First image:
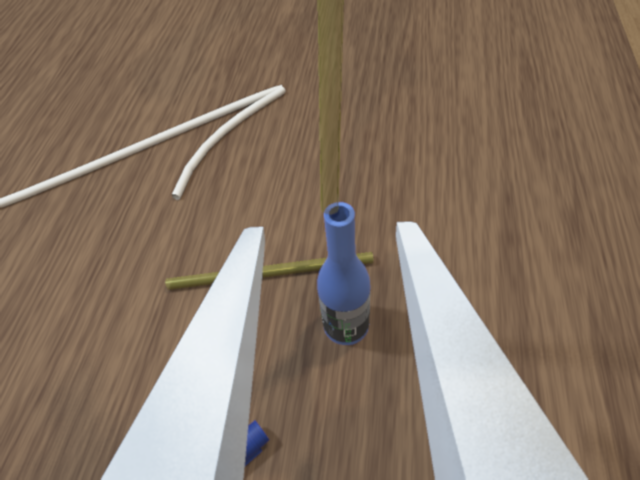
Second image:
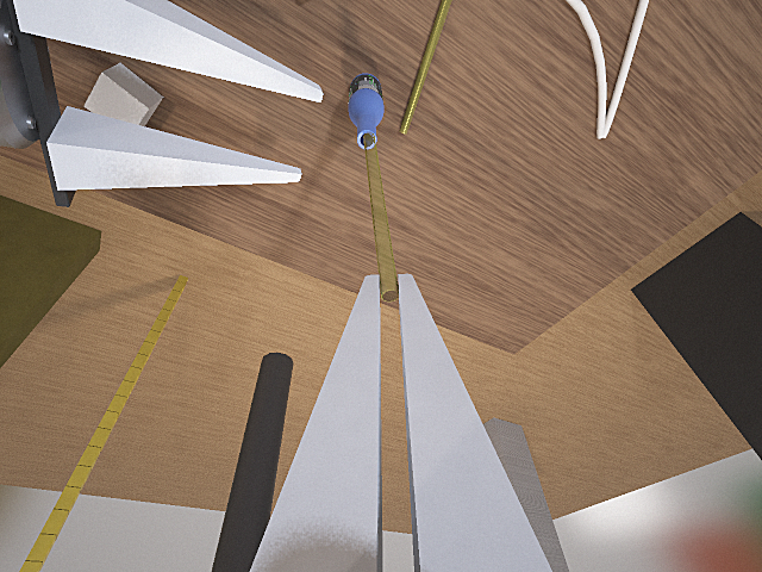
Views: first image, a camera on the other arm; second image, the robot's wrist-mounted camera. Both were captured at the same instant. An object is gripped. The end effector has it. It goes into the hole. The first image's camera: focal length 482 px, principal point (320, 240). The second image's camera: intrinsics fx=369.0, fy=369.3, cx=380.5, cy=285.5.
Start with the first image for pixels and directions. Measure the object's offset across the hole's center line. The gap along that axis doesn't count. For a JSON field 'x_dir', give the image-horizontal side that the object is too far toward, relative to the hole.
left
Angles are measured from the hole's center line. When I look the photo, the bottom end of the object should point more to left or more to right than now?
right
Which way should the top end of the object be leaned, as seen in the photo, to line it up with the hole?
Left
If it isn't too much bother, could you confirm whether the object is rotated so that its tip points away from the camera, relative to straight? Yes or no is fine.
No
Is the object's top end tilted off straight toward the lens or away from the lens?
Away from the lens, 4 degrees.
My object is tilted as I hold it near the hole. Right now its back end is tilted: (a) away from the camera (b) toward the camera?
a
